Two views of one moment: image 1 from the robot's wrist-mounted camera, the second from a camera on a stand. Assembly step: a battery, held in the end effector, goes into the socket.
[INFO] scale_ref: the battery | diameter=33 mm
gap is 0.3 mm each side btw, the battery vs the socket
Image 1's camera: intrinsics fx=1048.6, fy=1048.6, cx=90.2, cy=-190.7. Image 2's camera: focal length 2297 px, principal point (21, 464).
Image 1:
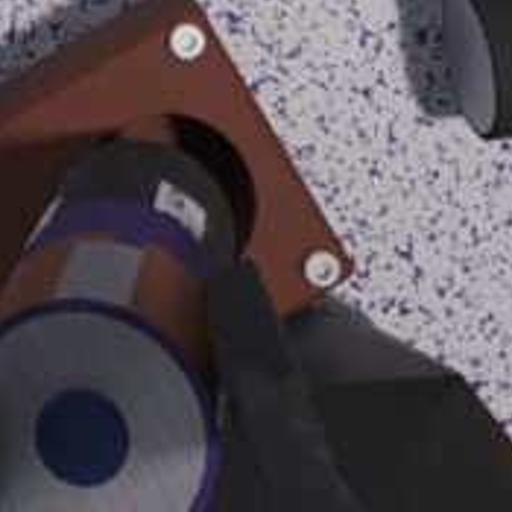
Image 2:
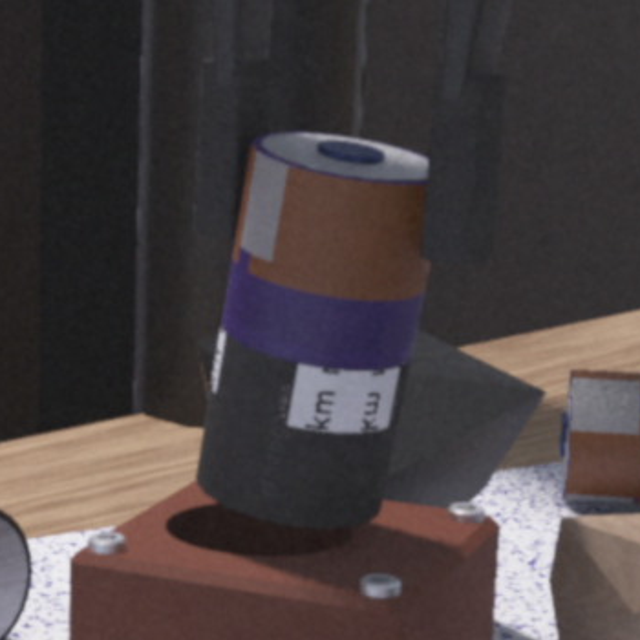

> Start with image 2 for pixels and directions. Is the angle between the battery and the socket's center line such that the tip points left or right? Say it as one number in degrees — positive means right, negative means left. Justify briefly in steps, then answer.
Tip at (288, 493)
50 mm back along its center line: (338, 219)
If it were straight, that would be at (298, 211)
The difference has a component of 39.7 px right
At about 5.94 px/mm, that's 39.7 / 5.94 = 6.7 mm
Its tail end leans asin(6.7 / 50) = 8° that way, so its tip points left
Final answer: -8
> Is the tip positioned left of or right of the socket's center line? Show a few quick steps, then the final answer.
Tip at (288, 493), socket at (259, 527)
Gap along the axis ≈ 7.3 mm
Pushed straight in, it lands at (286, 532)
Its miss has a component of 27.4 px right
Scale that way ≈ 5.66 px/mm
Offset = 27.4 / 5.66 = 4.8 mm
Final answer: Right
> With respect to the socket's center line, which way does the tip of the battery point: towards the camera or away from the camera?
Away
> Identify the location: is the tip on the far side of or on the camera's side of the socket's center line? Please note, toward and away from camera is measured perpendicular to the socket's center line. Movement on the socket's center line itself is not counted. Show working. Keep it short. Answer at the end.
Image 2: tip at (288, 493), socket at (259, 527)
Image 1: tip at (141, 230), socket at (166, 204)
Let g be the gap along the axis, d the offset away from image 2's camera, and s the offset to the right in image 2
s ≈ 4.8 mm
In image 2 it looks 6.3 mm out along the axis: 0.96 g + 0.29 d = 6.3
In image 1 it looks -5.2 mm across the axis (right is positive): 0.68 d - 0.74 s = -5.2
Solving: g = 7.3 mm, d = -2.4 mm
Final answer: Camera's side
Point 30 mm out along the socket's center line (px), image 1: (175, 266)
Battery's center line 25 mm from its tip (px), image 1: (122, 295)
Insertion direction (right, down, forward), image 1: [0.02, 0.05, 1.00]
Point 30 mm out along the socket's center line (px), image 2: (264, 363)
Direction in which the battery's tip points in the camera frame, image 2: [-0.13, 0.93, 0.35]
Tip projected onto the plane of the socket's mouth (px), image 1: (139, 216)
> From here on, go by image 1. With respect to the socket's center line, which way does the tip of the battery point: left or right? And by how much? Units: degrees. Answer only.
9 deg right
